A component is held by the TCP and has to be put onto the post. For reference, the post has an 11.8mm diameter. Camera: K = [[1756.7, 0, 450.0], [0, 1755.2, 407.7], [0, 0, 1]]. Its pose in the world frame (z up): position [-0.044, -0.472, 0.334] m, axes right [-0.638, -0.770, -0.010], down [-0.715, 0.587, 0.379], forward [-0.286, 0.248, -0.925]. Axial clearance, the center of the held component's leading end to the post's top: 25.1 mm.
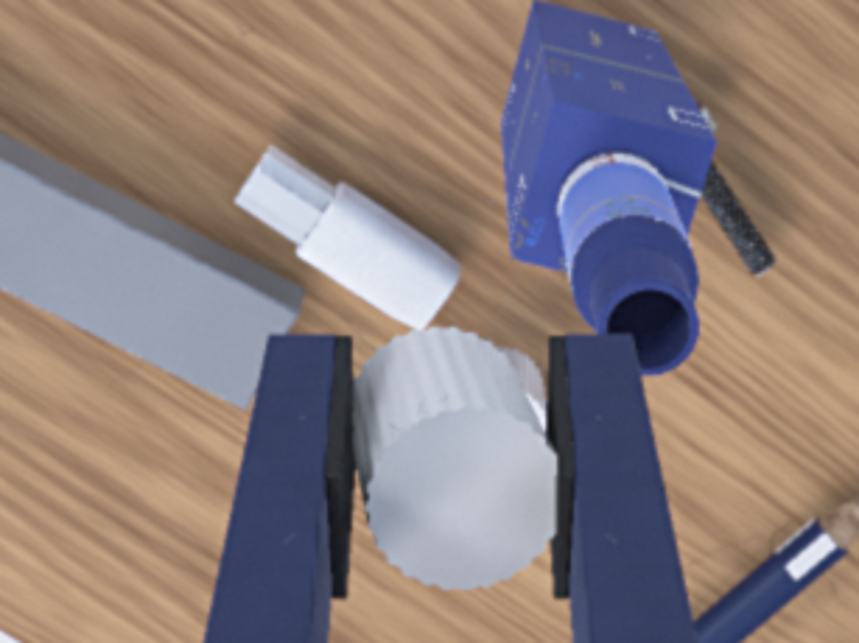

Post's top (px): (648, 329)
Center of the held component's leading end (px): (435, 410)
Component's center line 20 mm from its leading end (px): (462, 490)
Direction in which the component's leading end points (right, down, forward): [-0.13, -0.37, 0.92]
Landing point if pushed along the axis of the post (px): (439, 328)
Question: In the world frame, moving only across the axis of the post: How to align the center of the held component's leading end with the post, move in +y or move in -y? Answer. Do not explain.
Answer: -y
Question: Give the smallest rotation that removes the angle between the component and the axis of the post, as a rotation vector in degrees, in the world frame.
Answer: [-7, 5, 0]
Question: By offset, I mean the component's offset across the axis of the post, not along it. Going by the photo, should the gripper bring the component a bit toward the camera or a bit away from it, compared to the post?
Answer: A bit away from the camera, 3.2 mm.
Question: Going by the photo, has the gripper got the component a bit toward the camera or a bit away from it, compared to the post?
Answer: A bit toward the camera, 3.2 mm.
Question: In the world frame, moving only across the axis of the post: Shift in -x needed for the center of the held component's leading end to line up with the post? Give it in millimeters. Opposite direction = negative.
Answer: 15.4
